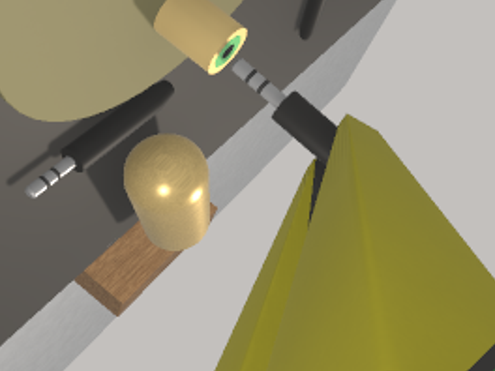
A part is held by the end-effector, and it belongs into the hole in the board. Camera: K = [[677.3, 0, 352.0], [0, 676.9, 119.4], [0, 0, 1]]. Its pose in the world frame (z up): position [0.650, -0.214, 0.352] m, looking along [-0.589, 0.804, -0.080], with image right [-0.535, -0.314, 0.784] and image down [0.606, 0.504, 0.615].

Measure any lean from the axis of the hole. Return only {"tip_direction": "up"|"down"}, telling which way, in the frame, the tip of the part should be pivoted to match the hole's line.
{"tip_direction": "down"}
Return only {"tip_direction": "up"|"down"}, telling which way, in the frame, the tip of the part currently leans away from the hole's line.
{"tip_direction": "up"}
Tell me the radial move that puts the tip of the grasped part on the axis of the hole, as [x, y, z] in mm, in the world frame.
[1.4, -3.8, 0.0]
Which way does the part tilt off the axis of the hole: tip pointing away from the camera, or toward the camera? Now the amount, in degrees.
Toward, 1 degree
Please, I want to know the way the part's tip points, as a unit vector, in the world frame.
[-0.02, -0.04, -1.00]
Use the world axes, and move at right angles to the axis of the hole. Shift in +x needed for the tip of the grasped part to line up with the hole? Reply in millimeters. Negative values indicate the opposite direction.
1
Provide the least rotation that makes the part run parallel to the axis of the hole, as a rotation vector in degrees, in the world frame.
[2, -1, 0]
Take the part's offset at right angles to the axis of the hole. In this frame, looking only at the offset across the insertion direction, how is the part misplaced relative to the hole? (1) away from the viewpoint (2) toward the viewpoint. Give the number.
1
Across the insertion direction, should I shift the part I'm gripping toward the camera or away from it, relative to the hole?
I should shift it toward the camera.
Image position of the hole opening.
(228, 51)
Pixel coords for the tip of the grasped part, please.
(235, 63)
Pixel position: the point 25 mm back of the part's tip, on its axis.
(321, 137)
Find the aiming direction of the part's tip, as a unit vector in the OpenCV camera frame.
[-0.76, -0.65, 0.06]
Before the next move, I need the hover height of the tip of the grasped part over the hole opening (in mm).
2 mm
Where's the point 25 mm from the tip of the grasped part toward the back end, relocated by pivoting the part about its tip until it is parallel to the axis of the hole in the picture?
(324, 133)
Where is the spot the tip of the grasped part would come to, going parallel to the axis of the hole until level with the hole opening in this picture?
(229, 58)
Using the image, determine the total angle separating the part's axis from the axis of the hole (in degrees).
3 degrees
